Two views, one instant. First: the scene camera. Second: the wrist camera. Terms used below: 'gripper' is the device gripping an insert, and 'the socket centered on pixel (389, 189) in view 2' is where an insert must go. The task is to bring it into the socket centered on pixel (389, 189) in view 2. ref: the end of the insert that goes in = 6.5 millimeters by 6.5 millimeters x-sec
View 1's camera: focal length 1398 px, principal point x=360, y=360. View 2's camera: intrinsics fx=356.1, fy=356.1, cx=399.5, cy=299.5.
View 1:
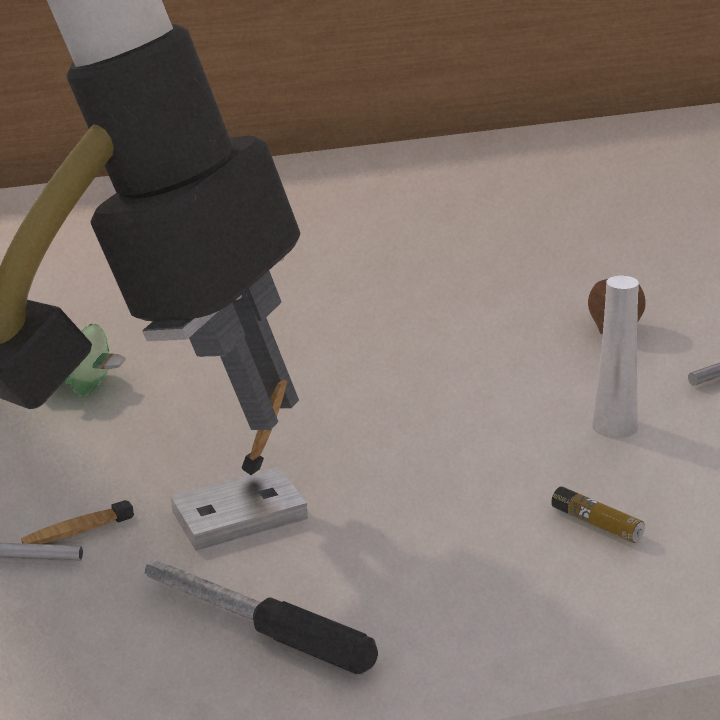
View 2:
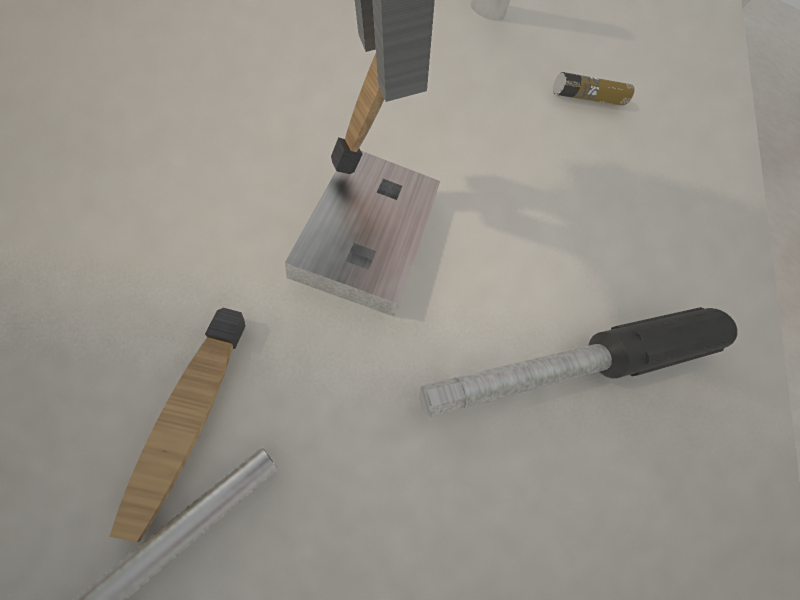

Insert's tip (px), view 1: x=249, y=470
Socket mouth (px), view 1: x=268, y=493
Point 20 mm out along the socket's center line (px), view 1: x=265, y=456
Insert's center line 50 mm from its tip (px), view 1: x=281, y=385
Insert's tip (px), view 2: x=340, y=168
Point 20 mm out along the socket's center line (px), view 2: x=402, y=140
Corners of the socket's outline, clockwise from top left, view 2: x=382, y=178, x=402, y=185, x=396, y=200, x=376, y=192
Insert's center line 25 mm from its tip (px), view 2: x=372, y=94
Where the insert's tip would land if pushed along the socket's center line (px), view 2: x=340, y=176
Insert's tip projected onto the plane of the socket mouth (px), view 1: x=250, y=477
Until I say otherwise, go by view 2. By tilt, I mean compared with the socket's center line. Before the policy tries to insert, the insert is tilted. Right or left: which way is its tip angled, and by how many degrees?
Left, 15 degrees
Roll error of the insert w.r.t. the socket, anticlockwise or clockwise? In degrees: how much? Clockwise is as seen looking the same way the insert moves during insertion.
Anticlockwise, 36 degrees
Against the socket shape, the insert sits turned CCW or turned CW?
CCW
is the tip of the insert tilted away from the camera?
no
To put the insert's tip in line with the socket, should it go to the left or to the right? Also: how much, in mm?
Right, 17.2 mm
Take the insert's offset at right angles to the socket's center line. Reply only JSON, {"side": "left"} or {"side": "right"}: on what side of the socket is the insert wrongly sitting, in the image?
{"side": "left"}
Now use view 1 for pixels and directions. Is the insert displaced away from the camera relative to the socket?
Yes
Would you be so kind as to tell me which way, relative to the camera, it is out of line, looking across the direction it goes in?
Away from the camera
